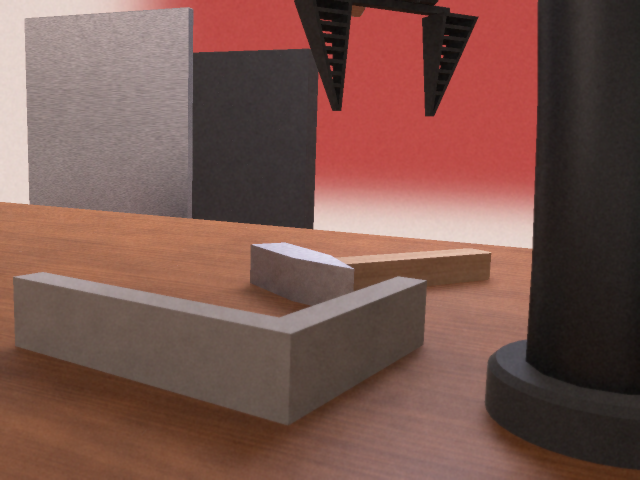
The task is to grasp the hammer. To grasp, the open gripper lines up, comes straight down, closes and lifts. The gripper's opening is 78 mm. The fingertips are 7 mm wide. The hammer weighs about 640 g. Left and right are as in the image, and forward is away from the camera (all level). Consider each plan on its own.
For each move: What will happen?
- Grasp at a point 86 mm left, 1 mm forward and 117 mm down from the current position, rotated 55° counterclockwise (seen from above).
A finger hits the hammer on the way in.
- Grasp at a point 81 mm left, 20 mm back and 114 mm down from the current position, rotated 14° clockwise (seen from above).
It slips out as the fingers close.
